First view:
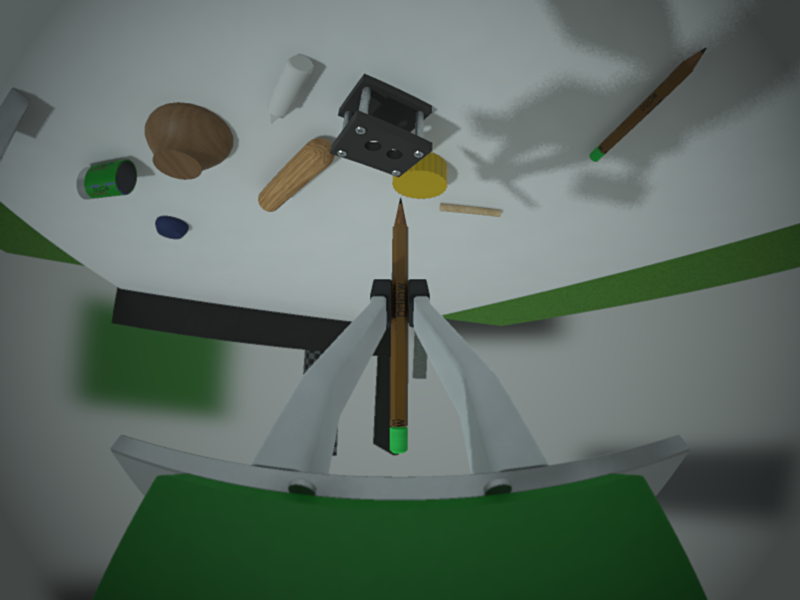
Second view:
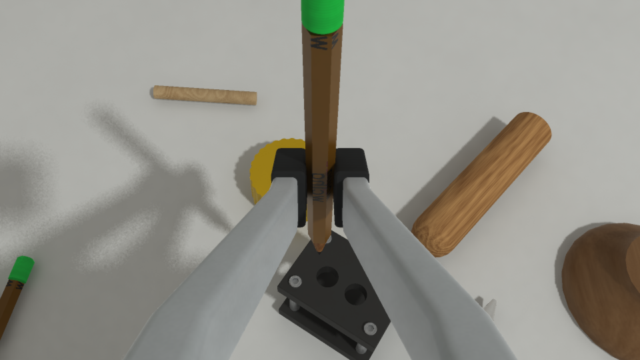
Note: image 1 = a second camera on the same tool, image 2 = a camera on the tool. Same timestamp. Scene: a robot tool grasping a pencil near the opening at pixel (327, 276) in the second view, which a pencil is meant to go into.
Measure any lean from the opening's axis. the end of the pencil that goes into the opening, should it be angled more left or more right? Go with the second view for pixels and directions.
left
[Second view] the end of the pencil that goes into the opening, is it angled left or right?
right
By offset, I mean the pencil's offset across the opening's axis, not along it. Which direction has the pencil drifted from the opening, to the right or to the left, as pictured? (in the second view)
It has drifted to the left.
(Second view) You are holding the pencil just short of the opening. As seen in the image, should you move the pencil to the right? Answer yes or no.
Yes
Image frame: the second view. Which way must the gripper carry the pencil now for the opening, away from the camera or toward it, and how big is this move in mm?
Away from the camera, 3.3 mm.
